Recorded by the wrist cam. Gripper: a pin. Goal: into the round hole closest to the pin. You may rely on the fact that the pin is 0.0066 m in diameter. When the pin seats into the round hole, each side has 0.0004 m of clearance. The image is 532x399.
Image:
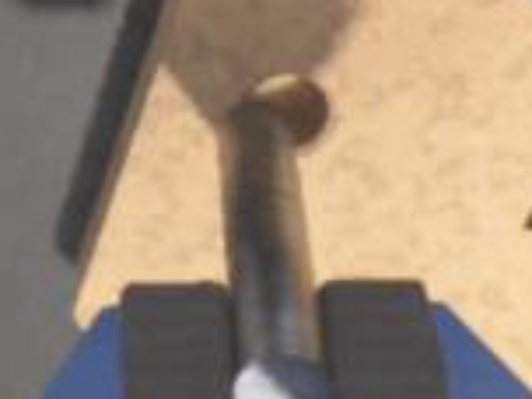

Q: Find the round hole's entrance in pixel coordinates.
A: (286, 117)
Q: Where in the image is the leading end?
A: (254, 133)
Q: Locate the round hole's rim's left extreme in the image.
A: (243, 123)
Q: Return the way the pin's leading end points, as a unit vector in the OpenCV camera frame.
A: [0.01, -0.63, 0.78]
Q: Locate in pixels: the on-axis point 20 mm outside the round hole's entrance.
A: (306, 255)
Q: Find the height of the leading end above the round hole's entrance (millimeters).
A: 1.4
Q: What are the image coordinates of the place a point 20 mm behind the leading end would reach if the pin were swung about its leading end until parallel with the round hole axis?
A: (269, 274)
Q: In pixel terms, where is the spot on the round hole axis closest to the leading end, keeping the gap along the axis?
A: (288, 125)
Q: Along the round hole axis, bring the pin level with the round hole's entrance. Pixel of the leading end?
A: (253, 125)
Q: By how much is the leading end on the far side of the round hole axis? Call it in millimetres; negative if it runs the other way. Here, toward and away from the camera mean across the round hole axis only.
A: 0.3
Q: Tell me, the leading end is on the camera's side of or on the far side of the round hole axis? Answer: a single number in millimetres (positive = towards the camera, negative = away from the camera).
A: -0.3
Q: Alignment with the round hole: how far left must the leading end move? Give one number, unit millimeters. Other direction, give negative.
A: -2.9
